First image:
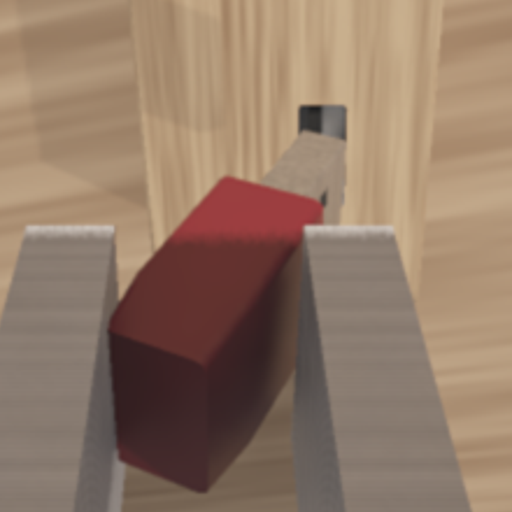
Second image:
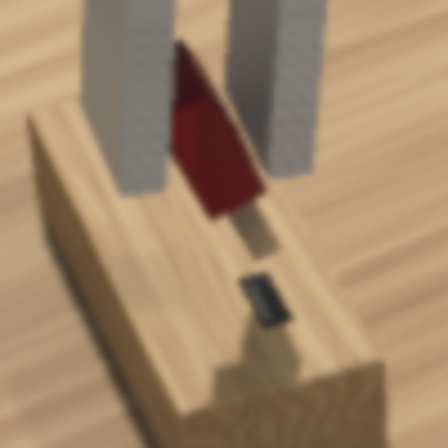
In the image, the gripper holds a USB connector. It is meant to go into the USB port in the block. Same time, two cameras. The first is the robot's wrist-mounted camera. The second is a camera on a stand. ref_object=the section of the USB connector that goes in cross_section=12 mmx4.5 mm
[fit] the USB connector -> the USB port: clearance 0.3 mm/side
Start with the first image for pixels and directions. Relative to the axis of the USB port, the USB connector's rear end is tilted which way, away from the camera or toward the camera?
Away

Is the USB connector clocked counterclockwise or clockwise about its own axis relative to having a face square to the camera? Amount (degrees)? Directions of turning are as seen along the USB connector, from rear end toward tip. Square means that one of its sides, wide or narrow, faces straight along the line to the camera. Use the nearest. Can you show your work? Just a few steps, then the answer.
Across its tip, its midline runs from (299, 182) to (343, 193)
Square to the camera, that would run from (302, 174) to (340, 201)
So it's rolled about 26° counterclockwise
Answer: Counterclockwise, 26 degrees

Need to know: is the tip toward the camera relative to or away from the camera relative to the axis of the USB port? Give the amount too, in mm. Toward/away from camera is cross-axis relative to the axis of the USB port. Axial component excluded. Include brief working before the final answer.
The first image: tip at (321, 187), USB port at (321, 157)
The second image: tip at (256, 231), USB port at (265, 299)
Let g be the gap along the axis, d the offset away from the first image's camera, and s the offset to the right in the first image
s ≈ 0.1 mm
In the first image it looks 2.9 mm out along the axis: 0.5 g + 0.87 d = 2.9
In the second image it looks 9.9 mm out along the axis: 0.77 g - 0.62 d + 0.17 s = 9.9
Solving: g = 10.6 mm, d = -2.8 mm
Answer: Toward, 2.8 mm

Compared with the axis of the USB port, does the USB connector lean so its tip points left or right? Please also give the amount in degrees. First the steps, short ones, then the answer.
Tip at (321, 187)
30 mm back along its center line: (172, 391)
If it were straight, that would be at (312, 409)
The difference has a component of 141.9 px left
At about 13.73 px/mm, that's 141.9 / 13.73 = 10.3 mm
Its rear end leans asin(10.3 / 30) = 20° that way, so its tip points right
Answer: Right, 20 degrees
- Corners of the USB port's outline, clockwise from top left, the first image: (298, 104), (347, 104), (344, 207), (298, 206)
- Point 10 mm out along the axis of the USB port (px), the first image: (319, 208)
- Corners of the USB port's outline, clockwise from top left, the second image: (235, 278), (267, 270), (296, 321), (263, 329)
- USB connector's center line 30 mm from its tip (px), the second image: (176, 92)
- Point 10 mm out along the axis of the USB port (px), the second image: (262, 246)
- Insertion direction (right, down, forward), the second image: [-0.01, 0.76, 0.65]
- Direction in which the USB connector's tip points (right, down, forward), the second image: [0.30, 0.61, 0.73]
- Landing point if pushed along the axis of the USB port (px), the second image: (260, 288)
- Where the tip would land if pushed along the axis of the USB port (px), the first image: (323, 134)

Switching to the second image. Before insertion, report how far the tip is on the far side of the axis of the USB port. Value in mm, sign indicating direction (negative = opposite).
+2.7

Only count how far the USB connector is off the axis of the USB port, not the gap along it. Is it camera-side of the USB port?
No.
